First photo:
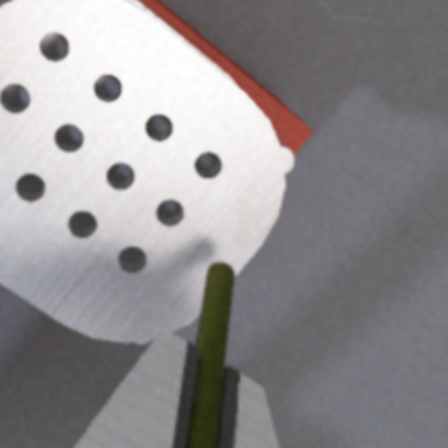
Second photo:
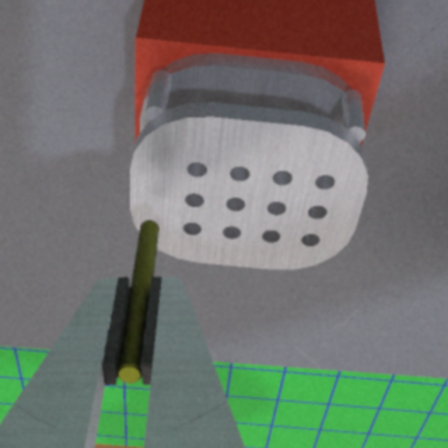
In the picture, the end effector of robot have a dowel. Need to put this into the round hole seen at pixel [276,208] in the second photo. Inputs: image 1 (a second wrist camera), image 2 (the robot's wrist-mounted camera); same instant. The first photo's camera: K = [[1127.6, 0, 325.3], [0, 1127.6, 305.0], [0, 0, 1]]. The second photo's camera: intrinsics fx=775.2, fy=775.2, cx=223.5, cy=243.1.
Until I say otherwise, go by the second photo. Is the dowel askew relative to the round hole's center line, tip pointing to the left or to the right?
left
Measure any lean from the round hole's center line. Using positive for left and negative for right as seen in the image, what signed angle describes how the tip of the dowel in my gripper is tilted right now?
2°
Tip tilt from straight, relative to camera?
16° away from the camera.
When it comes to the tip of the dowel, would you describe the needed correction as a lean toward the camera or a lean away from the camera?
Toward
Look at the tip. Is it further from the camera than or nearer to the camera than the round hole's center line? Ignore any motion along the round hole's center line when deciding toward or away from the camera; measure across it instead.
nearer
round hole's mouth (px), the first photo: (69, 138)
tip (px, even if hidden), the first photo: (220, 272)
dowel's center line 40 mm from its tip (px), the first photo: (201, 415)
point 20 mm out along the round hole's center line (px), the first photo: (71, 165)
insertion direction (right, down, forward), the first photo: [-0.22, -0.34, 0.91]
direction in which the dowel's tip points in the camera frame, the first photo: [-0.01, -0.52, 0.85]
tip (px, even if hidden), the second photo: (149, 227)
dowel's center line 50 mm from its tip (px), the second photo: (131, 357)
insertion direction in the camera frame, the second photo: [0.05, -0.73, 0.68]
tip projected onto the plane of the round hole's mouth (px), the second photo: (155, 193)
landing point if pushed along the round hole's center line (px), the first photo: (211, 251)
